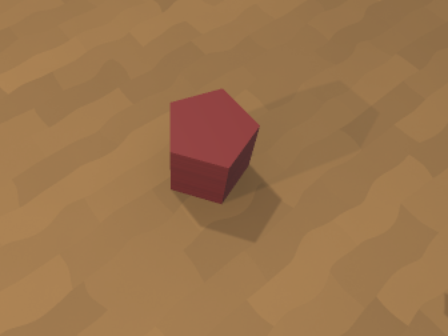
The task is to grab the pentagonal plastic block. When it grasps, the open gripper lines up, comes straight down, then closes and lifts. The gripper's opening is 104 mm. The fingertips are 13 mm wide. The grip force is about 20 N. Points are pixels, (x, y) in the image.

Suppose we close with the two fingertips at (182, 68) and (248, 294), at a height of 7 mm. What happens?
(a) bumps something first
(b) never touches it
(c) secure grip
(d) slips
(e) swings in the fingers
c
